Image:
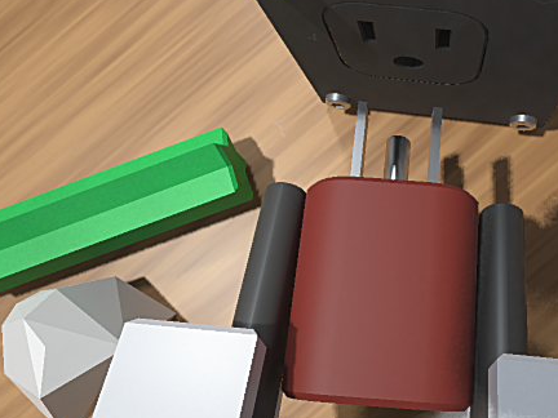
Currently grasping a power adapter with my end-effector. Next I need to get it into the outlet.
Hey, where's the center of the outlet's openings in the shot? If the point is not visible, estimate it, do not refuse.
(407, 49)

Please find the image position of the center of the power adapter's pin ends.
(399, 125)

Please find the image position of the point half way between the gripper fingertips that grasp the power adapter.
(393, 212)

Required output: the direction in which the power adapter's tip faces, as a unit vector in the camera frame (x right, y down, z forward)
[0.07, -0.96, 0.28]

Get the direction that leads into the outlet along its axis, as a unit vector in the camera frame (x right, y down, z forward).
[0.14, -0.99, 0.08]

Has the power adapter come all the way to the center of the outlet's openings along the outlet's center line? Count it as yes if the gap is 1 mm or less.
no

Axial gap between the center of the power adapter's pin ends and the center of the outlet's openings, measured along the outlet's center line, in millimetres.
12.2 mm

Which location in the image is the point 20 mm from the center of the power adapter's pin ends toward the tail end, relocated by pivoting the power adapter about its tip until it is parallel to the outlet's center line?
(384, 232)

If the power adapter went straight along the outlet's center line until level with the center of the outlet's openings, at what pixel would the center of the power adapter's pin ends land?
(408, 61)

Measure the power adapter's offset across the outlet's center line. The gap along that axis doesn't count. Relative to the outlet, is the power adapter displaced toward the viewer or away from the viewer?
Away from the viewer

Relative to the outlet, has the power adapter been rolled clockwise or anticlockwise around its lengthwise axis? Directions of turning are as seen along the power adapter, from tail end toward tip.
clockwise

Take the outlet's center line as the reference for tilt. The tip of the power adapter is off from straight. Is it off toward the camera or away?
away

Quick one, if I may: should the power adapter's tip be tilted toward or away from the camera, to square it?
Toward
